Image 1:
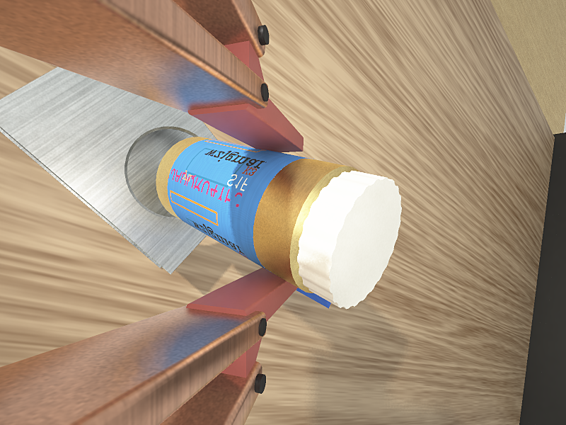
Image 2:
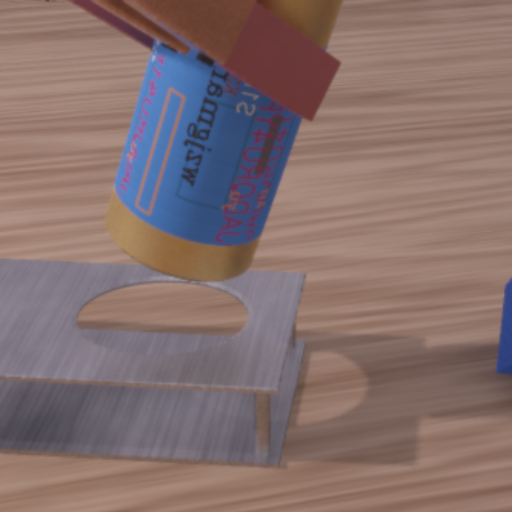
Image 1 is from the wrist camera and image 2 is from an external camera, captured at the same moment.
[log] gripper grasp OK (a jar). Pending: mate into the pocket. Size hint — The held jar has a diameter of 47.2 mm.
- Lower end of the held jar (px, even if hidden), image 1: (196, 179)
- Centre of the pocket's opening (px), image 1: (176, 173)
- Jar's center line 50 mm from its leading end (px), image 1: (254, 201)
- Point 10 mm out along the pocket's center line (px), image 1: (181, 171)
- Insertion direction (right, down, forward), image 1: [-0.60, -0.01, 0.80]
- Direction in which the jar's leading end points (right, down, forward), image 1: [-0.71, -0.27, 0.65]
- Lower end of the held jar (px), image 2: (177, 243)
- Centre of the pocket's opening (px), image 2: (162, 313)
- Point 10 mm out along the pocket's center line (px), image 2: (161, 284)
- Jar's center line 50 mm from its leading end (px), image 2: (223, 99)
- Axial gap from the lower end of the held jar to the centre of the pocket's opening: 25.2 mm
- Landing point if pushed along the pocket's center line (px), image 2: (180, 316)
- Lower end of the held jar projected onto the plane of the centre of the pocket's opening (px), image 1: (181, 182)

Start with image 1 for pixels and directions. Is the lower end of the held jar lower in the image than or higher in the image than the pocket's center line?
Lower

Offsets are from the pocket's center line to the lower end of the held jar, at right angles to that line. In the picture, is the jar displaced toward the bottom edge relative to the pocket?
Yes

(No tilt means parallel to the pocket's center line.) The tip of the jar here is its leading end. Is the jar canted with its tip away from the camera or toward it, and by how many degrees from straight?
Tip toward the camera, 6°

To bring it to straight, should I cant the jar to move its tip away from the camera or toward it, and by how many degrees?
Tip away from the camera, 6°

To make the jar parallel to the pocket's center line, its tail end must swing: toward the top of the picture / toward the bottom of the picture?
Up

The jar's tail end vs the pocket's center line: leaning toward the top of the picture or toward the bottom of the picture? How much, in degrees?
Down, 18°
